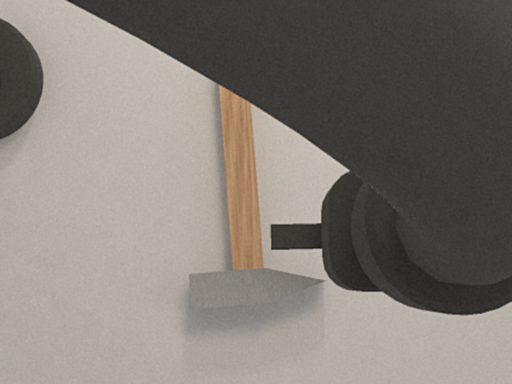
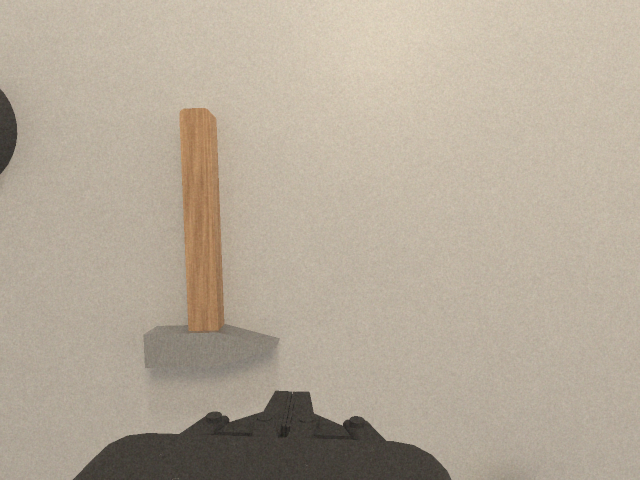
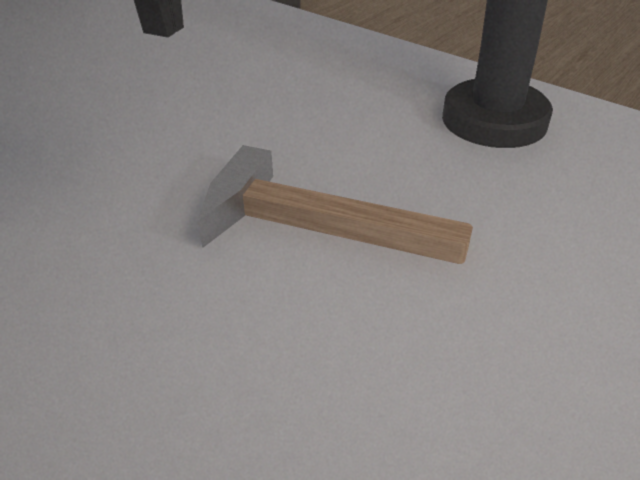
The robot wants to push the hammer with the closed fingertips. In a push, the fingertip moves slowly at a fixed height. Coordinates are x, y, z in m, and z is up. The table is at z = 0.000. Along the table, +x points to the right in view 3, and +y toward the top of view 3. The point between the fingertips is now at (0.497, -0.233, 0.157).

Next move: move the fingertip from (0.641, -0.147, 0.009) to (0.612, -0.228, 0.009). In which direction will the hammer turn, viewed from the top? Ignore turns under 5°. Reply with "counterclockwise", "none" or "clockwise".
clockwise
